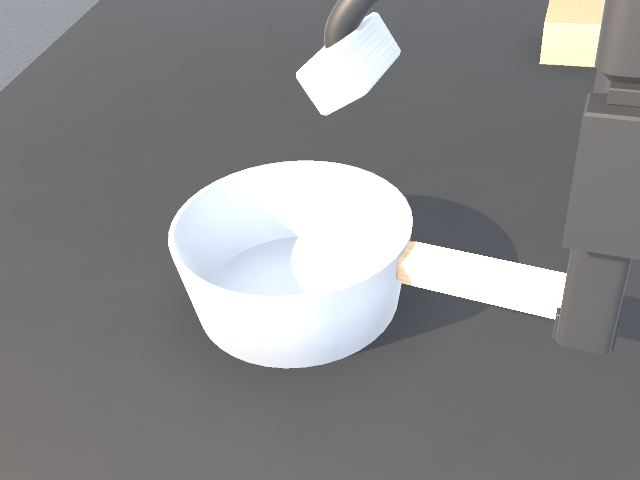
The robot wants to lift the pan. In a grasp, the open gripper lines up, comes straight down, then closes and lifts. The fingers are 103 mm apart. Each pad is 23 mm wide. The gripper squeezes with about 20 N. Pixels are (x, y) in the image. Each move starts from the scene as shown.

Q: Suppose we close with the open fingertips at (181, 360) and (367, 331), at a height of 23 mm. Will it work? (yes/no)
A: no

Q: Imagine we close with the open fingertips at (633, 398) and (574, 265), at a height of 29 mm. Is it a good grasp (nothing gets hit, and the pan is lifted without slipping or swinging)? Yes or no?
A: No
